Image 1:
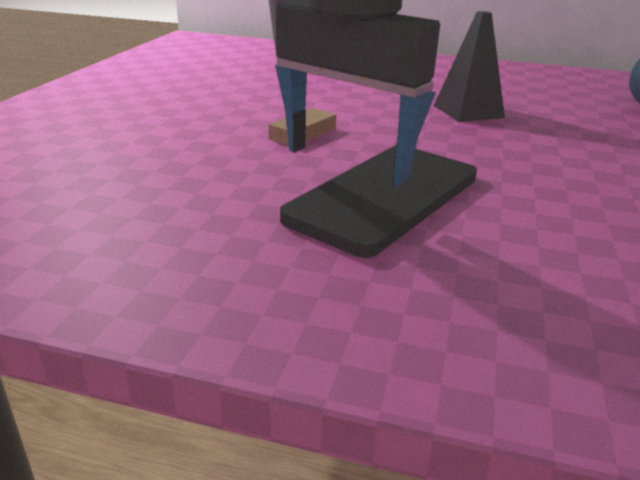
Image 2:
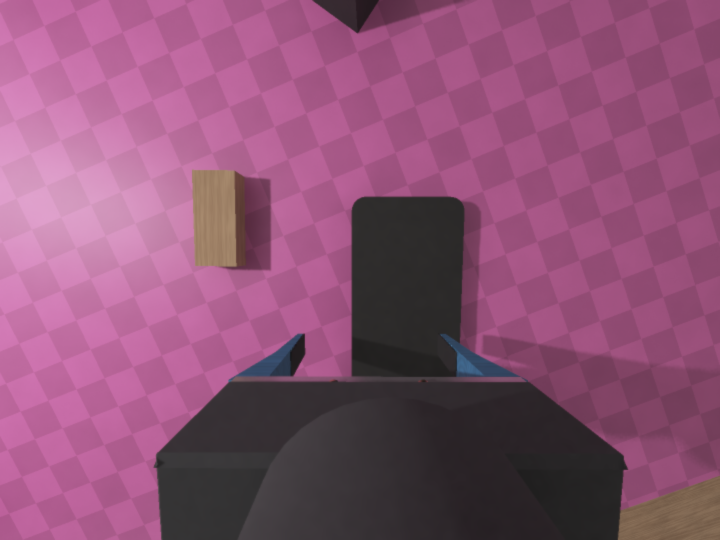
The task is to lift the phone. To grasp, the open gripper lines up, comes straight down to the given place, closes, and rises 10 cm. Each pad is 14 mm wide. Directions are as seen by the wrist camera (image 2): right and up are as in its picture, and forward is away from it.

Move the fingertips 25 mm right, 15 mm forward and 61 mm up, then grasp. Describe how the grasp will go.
It's held firmly, and lifts cleanly.

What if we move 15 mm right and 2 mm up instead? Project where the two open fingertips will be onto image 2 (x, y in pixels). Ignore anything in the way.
(327, 340) and (460, 340)

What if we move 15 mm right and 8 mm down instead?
(327, 356) and (460, 356)
